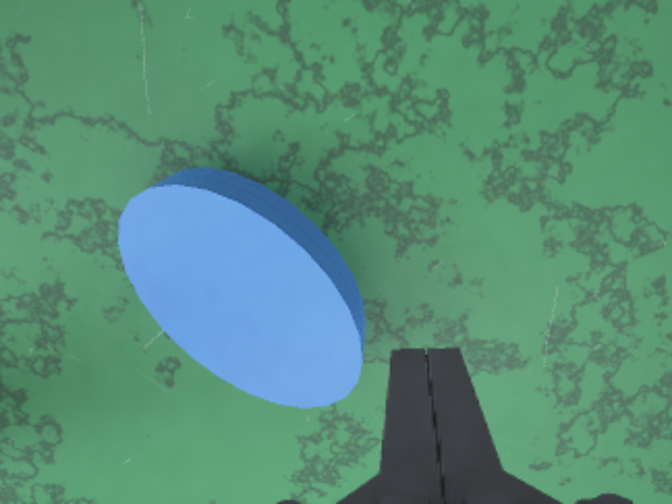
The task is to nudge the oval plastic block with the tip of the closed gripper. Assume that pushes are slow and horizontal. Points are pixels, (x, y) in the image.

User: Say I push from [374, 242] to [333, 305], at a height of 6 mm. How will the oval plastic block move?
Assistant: It slides, and turns clockwise by about 25° (seen from above).

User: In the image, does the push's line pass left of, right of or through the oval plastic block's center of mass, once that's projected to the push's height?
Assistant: Right of it
